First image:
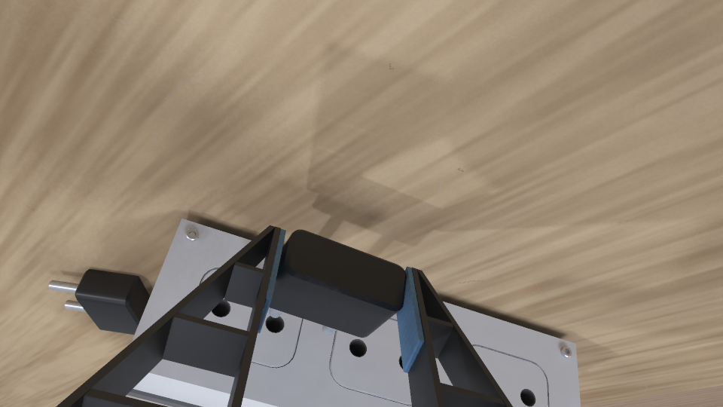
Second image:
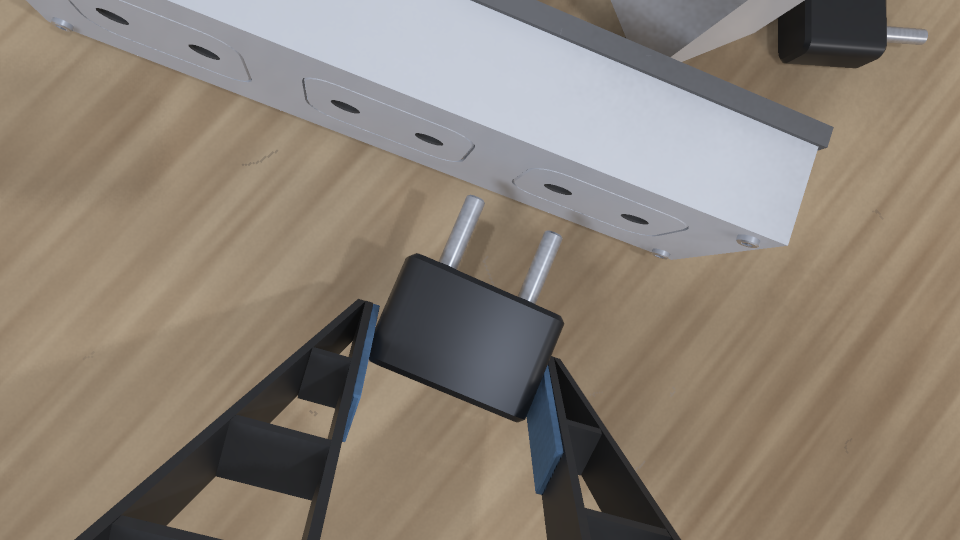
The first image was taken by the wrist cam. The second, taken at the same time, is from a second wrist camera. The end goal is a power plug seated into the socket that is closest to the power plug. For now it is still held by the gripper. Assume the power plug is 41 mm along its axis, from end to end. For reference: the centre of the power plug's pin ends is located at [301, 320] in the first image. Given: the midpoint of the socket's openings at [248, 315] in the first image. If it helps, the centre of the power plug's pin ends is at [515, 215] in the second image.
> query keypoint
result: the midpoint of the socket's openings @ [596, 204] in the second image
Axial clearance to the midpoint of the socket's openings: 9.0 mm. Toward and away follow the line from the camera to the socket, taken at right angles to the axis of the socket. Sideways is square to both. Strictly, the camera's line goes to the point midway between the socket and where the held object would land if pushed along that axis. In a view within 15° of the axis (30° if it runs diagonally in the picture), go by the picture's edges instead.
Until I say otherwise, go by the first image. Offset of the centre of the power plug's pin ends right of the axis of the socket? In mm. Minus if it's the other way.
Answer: +16
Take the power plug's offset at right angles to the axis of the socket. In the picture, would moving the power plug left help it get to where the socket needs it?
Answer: Yes
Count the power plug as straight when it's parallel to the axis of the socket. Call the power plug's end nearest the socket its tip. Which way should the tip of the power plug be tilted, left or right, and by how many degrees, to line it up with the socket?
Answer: Right, 4 degrees
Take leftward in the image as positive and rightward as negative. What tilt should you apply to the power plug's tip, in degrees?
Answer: -4°
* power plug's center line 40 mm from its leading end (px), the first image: [348, 270]
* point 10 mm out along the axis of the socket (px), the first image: [254, 304]
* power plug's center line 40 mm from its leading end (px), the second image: [444, 385]
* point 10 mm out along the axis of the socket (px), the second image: [582, 246]
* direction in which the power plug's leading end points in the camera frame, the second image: [0.39, -0.92, 0.10]
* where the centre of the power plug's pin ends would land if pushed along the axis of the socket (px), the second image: [529, 177]
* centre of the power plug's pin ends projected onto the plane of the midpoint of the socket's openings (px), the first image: [294, 330]
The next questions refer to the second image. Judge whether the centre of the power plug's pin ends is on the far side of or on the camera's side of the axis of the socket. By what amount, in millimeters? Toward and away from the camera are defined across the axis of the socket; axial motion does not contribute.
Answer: camera's side, 4 mm
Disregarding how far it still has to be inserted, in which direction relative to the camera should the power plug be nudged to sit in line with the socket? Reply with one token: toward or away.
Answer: away
